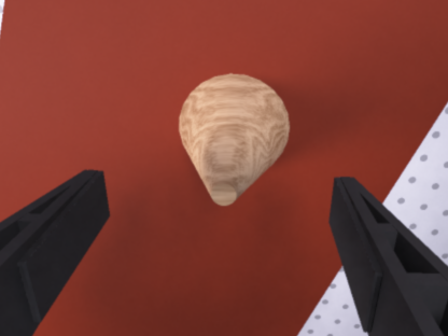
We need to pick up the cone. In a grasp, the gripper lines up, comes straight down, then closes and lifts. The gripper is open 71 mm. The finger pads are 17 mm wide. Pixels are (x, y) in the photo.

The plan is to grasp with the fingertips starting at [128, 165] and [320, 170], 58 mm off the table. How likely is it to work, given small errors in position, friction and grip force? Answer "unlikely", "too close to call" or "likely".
likely
